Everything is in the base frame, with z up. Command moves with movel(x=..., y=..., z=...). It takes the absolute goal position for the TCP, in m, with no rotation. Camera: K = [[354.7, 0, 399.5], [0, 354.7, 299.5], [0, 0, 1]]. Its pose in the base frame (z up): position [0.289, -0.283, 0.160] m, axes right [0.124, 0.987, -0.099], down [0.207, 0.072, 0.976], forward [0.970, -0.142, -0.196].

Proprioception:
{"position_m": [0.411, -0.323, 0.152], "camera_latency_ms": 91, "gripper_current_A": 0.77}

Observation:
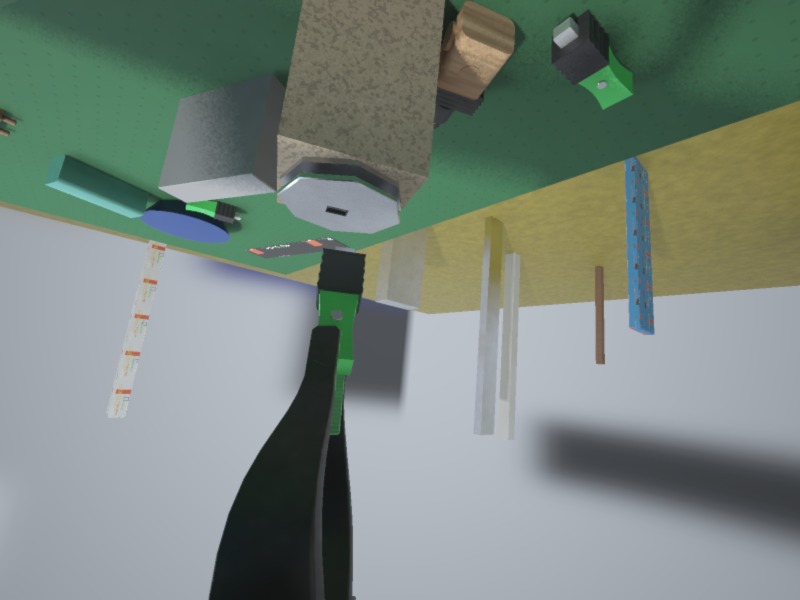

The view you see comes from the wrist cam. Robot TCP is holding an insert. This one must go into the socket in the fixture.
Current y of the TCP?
-0.323
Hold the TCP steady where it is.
movel(x=0.411, y=-0.323, z=0.152)
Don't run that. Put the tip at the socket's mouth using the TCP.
movel(x=0.409, y=-0.328, z=0.135)
